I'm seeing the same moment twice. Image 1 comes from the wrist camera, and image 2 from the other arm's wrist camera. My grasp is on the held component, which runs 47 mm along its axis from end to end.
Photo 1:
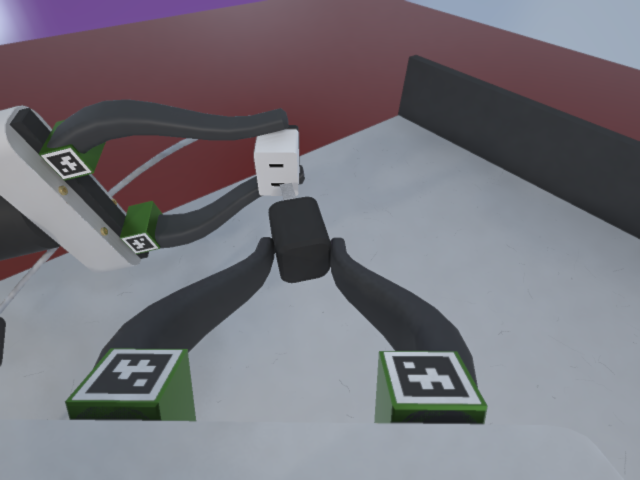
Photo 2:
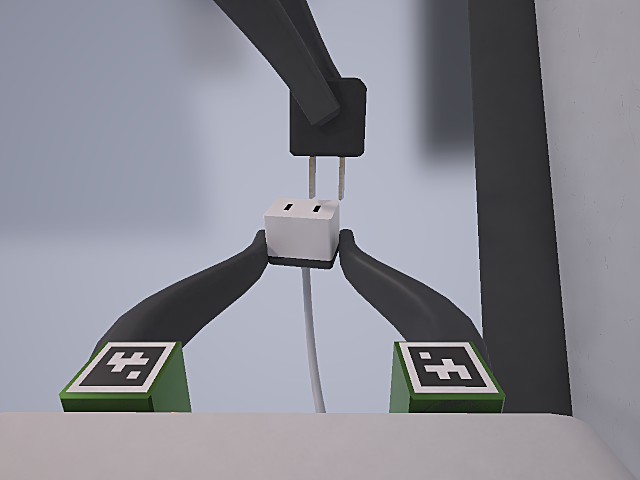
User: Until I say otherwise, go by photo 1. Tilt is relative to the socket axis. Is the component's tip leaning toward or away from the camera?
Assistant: It's leaning away from the camera.

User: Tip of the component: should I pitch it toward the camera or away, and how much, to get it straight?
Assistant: Toward, 2°

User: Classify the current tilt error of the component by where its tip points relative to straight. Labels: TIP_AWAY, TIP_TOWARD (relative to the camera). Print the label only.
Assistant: TIP_AWAY

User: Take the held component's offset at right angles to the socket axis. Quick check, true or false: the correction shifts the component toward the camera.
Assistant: True

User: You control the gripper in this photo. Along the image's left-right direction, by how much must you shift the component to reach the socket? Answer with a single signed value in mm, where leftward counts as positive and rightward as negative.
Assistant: +6 mm

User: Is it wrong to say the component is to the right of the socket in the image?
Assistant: No

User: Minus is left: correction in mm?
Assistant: -6 mm

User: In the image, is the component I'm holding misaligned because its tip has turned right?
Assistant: No
